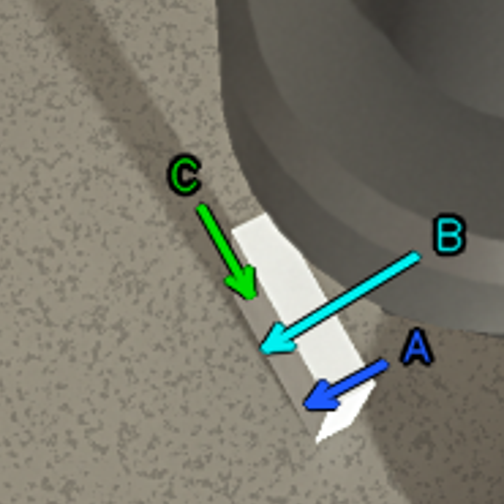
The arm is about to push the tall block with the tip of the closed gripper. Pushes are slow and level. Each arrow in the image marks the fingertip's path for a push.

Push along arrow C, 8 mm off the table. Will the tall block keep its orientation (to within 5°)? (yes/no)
yes
